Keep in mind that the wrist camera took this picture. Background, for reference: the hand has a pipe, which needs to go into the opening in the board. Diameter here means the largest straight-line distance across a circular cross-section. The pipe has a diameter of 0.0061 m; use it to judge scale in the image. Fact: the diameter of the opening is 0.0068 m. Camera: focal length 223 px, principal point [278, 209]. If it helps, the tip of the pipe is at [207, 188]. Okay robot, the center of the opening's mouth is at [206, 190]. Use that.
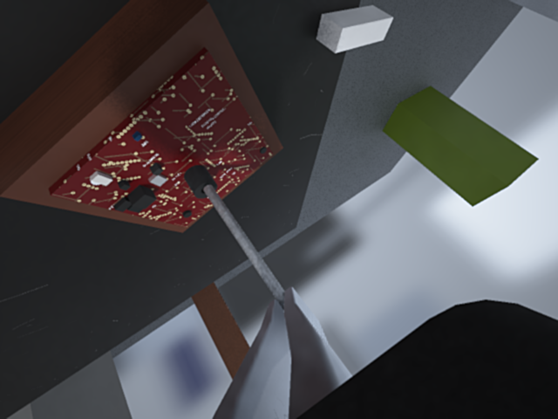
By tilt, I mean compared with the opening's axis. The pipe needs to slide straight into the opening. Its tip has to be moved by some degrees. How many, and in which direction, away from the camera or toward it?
3 degrees, away from the camera.
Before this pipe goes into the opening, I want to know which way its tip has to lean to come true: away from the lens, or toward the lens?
Away from the lens
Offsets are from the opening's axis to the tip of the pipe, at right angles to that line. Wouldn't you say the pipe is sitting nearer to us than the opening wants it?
Yes
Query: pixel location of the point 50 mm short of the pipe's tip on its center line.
[250, 250]
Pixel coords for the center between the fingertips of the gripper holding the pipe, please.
[293, 312]
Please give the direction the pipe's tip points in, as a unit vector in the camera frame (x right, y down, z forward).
[-0.59, -0.75, 0.30]
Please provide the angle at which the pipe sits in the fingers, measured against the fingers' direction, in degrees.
75°
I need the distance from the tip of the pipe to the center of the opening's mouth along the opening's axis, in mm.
3 mm
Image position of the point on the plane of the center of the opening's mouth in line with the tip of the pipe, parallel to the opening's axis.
[205, 184]
